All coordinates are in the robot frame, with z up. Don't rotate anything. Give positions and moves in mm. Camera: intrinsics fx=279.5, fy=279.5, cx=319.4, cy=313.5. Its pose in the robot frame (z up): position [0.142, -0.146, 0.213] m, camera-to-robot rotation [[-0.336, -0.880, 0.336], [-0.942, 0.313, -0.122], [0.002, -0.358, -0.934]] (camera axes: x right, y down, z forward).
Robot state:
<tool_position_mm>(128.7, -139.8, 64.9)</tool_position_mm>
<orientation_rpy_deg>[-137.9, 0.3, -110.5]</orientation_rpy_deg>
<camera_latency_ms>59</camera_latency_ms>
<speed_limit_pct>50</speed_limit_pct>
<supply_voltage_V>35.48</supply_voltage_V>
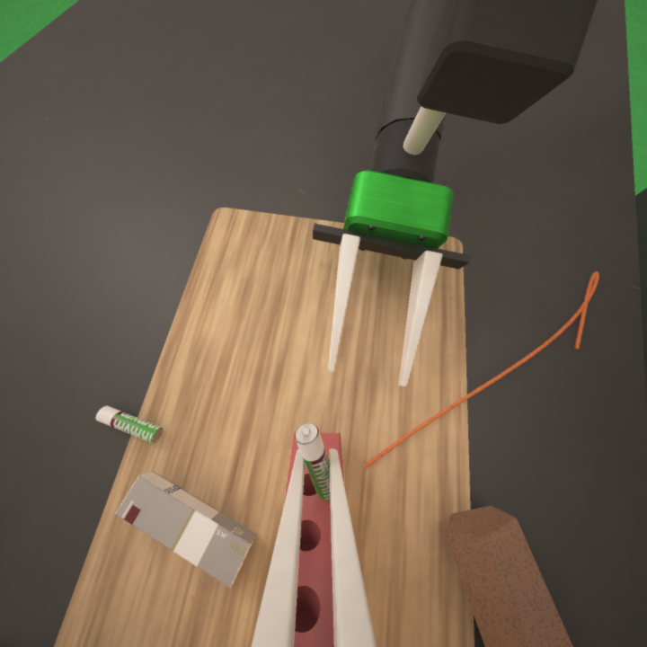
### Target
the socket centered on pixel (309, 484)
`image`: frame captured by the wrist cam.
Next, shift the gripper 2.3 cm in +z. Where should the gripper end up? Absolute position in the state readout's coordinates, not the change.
(128.7, -139.8, 87.9)

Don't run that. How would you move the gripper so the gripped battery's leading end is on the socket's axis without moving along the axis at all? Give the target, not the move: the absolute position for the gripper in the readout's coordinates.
(135.8, -132.4, 60.5)

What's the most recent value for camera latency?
59 ms
